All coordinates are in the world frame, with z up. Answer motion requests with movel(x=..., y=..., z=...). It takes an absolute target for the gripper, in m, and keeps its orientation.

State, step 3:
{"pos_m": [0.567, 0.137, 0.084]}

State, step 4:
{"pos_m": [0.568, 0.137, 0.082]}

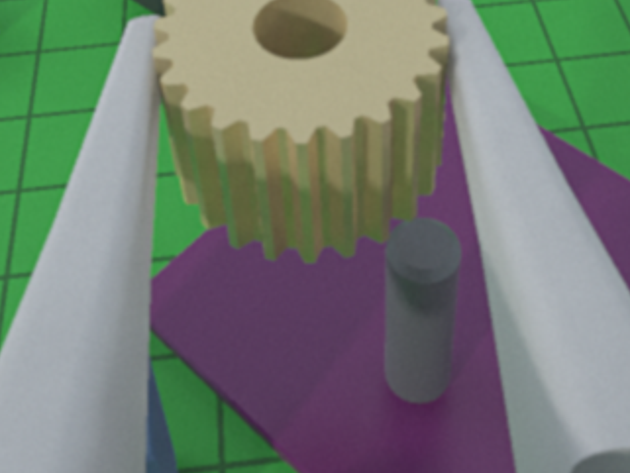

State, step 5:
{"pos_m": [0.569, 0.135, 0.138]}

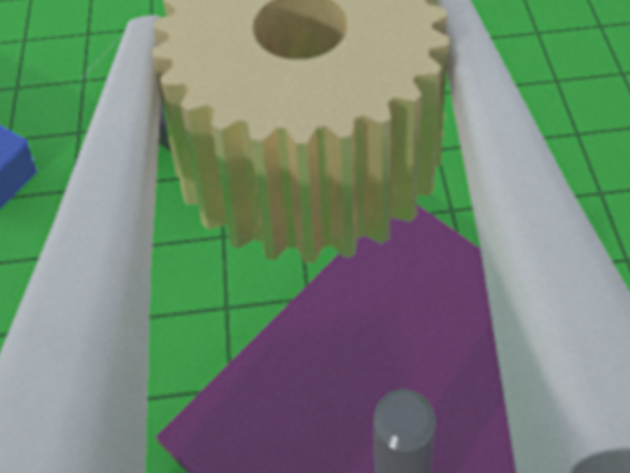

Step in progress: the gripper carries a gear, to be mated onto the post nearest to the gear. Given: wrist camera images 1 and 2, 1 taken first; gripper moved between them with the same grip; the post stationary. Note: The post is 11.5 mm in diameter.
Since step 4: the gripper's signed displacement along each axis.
[0.001, -0.002, 0.056]

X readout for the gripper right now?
0.569 m
